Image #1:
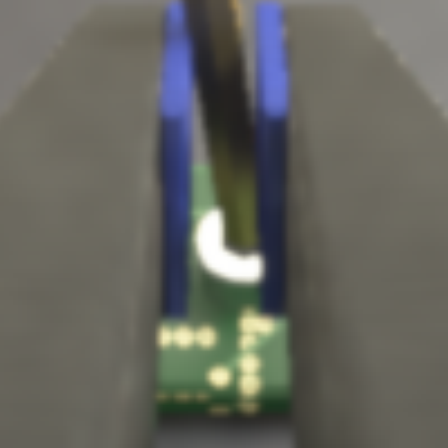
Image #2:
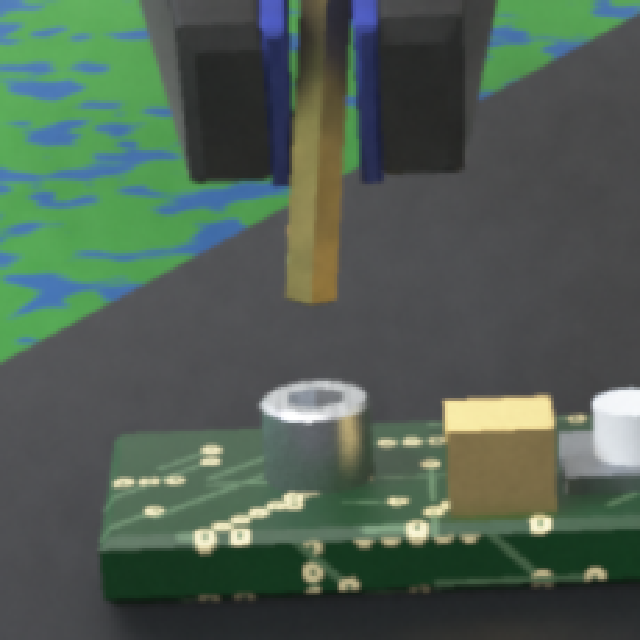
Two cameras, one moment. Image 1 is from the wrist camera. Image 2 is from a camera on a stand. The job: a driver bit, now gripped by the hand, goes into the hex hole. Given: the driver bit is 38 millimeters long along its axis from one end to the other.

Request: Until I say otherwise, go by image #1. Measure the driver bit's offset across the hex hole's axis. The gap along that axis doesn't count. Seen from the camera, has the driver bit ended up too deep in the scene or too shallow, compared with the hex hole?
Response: Too shallow

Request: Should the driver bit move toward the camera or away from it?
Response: away

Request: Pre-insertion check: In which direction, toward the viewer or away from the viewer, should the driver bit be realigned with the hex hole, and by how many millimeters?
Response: Away from the viewer, 3 mm

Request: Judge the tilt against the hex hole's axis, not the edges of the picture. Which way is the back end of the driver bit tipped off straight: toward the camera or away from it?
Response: The back end is tipped away from the camera.

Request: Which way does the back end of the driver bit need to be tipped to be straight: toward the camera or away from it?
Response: The back end needs to be tipped toward the camera.

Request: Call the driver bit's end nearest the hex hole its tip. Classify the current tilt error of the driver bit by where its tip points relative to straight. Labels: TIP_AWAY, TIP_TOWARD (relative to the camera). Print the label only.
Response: TIP_TOWARD

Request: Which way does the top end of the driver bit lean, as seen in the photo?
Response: Left

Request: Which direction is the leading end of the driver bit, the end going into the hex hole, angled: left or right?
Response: right

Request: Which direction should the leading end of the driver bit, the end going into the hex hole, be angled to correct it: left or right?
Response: left
